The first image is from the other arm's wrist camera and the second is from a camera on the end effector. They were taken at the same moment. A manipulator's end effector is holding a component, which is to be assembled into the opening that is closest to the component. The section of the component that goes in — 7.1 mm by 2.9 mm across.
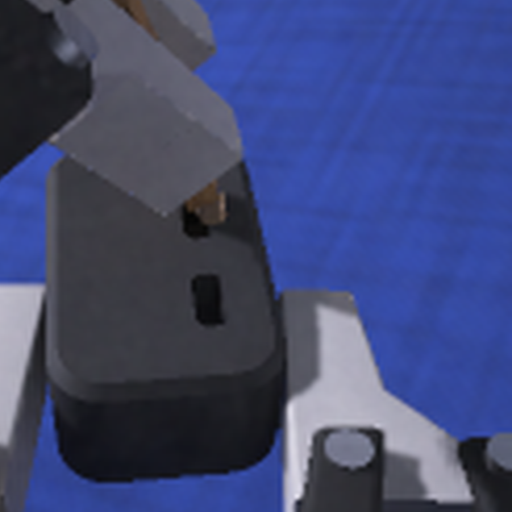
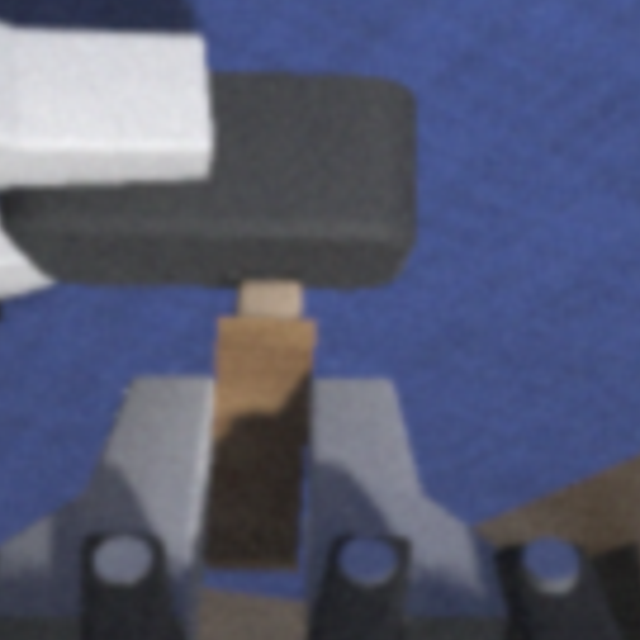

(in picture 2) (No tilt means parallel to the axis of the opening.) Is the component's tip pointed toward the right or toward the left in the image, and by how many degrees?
Toward the right, 2°

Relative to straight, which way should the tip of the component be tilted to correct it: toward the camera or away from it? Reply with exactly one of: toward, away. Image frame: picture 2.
toward

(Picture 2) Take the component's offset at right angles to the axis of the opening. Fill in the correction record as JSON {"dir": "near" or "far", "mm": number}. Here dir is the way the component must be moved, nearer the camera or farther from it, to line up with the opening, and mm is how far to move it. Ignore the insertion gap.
{"dir": "near", "mm": 1.9}

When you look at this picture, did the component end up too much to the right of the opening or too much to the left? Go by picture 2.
right

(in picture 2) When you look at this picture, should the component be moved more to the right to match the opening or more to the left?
left

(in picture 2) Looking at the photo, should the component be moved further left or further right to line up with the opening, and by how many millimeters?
Further left, 1.0 mm
